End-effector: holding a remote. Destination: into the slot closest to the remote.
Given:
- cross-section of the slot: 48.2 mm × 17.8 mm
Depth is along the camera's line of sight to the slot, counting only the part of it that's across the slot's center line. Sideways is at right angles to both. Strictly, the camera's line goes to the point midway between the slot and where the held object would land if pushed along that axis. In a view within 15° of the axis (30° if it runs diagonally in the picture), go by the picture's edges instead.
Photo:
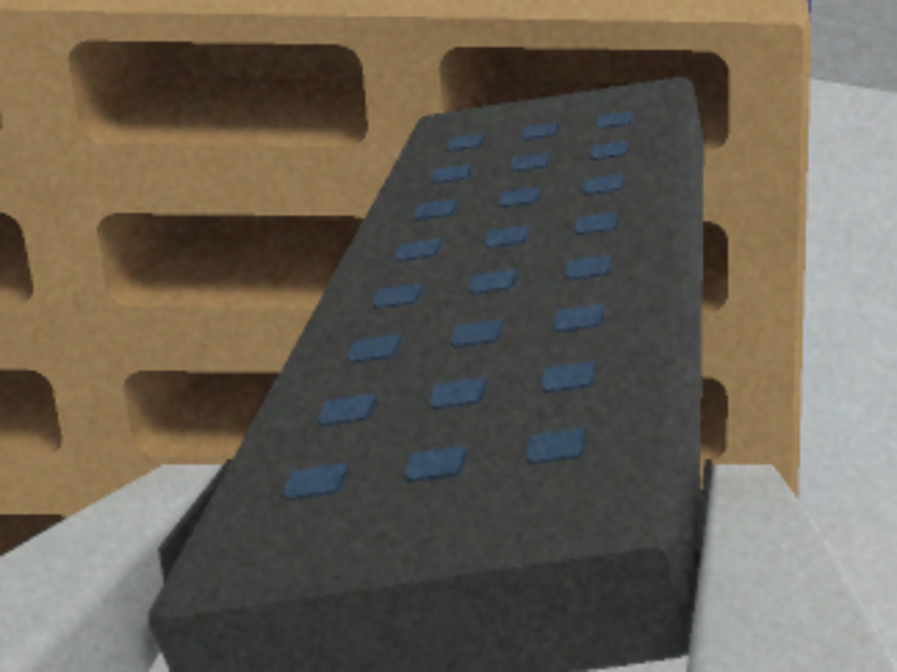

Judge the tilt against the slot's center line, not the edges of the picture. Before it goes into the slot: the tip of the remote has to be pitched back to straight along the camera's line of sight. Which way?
Away from the lens

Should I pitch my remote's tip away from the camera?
Yes.

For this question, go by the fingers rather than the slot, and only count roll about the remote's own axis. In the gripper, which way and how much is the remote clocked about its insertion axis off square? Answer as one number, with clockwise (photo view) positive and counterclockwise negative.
-8°

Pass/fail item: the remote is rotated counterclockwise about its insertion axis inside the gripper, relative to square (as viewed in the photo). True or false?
True

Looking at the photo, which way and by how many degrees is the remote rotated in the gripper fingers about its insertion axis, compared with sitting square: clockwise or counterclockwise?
counterclockwise, 8°

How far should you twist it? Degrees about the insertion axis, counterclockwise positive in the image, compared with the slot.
-9

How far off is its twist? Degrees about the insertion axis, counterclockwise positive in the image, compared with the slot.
+9

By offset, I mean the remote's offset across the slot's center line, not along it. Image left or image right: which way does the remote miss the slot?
Image left

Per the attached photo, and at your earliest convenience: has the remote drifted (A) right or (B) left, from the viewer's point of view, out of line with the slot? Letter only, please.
B

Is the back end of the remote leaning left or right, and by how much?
Right, 3°

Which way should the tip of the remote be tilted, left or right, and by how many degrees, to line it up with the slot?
Right, 3 degrees

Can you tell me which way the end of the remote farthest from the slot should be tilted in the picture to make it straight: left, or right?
Left

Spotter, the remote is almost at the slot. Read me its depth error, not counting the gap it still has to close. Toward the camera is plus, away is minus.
-2.8 mm
